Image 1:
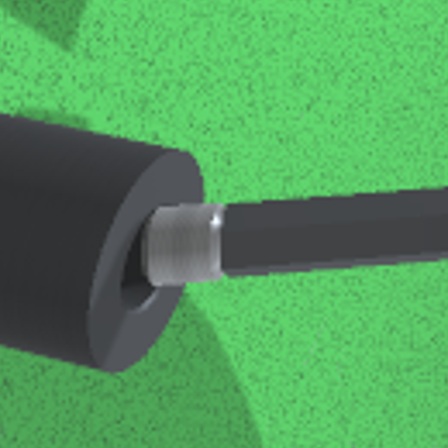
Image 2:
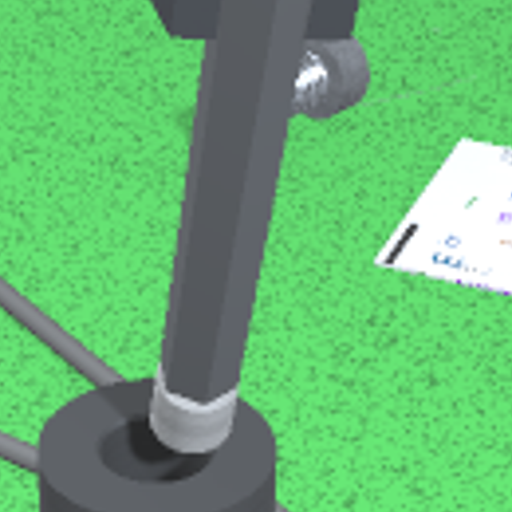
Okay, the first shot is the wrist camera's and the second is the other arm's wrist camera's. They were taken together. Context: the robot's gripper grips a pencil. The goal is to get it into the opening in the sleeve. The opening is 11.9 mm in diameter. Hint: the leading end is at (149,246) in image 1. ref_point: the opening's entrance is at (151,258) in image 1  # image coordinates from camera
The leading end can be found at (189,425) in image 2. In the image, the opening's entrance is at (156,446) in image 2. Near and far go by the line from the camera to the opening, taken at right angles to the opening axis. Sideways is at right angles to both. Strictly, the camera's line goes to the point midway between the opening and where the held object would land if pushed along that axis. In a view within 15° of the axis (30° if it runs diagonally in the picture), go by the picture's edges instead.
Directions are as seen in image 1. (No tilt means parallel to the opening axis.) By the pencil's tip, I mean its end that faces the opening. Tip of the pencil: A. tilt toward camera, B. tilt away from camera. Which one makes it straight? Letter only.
B

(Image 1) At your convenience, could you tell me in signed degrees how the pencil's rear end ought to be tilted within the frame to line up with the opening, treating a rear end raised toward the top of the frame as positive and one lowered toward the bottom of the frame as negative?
-16°

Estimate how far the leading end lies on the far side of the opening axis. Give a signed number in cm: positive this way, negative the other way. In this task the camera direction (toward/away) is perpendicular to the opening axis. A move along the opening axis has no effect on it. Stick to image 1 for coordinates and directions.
-0.40

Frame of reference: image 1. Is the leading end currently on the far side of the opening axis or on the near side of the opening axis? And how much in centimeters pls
near side, 0.40 cm
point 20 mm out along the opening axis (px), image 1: (302,292)
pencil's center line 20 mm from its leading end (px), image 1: (317,233)
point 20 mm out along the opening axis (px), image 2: (155,286)
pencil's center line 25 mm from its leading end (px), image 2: (215,271)
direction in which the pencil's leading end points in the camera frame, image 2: [-0.08, 0.54, 0.84]
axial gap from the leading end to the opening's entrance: 0.12 cm
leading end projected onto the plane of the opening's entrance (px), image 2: (189,434)
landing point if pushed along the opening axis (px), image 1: (140,244)
